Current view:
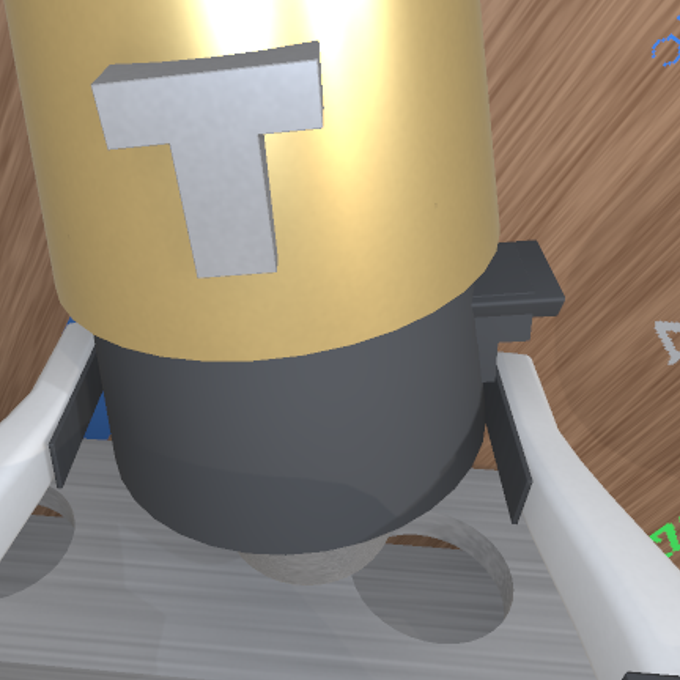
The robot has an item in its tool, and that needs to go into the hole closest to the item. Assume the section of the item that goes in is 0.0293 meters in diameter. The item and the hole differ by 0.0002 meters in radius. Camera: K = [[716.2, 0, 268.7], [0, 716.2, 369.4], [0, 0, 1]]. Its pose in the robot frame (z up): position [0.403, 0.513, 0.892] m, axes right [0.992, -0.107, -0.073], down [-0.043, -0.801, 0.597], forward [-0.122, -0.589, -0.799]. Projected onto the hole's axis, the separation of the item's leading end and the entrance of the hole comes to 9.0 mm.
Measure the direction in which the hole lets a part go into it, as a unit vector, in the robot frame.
[-0.14, -0.99, 0.00]
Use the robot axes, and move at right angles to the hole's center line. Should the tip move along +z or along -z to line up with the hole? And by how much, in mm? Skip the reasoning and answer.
2 mm +z
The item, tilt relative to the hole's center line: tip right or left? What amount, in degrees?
9 degrees right
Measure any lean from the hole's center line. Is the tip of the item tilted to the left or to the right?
The tip is tilted to the right.
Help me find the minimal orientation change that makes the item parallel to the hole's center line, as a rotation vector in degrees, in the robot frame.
[0, 0, -9]
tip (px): (310, 520)
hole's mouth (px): (430, 571)
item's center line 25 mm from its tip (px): (296, 415)
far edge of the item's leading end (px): (325, 466)
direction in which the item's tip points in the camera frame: [0.12, 0.80, 0.59]
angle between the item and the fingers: 90 degrees
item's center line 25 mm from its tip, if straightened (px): (321, 415)
